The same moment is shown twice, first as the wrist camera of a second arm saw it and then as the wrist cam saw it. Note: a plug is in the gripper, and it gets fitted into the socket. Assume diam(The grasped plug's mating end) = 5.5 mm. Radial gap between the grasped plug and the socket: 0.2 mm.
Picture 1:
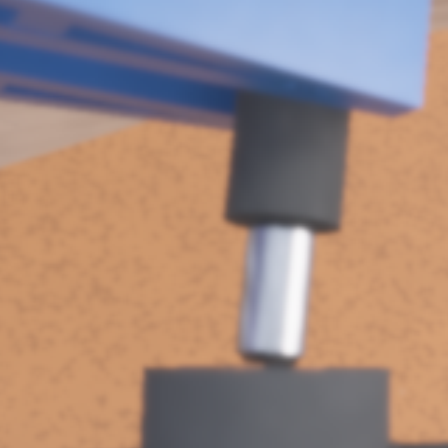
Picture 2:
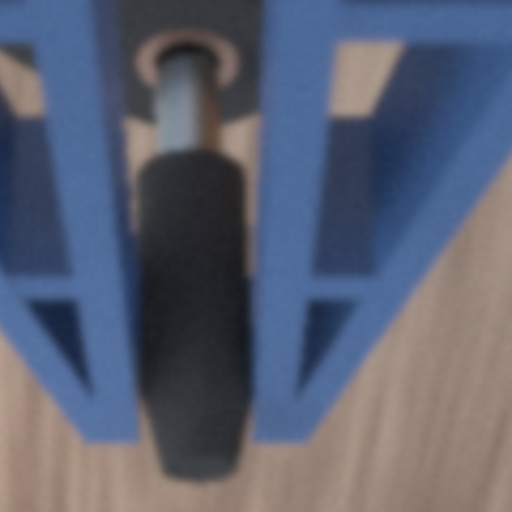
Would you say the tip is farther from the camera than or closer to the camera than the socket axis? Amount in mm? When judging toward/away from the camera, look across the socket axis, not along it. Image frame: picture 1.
0 mm
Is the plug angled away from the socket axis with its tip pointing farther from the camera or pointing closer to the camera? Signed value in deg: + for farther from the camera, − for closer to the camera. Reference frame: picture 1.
-4
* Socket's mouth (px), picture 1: [268, 367]
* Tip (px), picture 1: [268, 363]
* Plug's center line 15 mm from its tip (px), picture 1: [287, 175]
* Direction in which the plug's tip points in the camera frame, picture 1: [-0.07, 0.98, -0.21]
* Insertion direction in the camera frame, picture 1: [-0.01, 0.99, -0.14]
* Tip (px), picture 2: [187, 65]
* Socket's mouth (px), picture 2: [187, 62]
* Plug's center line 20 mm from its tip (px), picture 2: [193, 272]
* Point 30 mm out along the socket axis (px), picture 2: [185, 366]
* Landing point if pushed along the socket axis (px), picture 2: [187, 62]
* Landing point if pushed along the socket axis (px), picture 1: [268, 367]
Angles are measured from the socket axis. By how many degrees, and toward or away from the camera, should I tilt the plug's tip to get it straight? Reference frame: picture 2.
5 degrees, away from the camera.
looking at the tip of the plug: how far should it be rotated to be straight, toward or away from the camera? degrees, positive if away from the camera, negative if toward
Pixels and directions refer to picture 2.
+5°
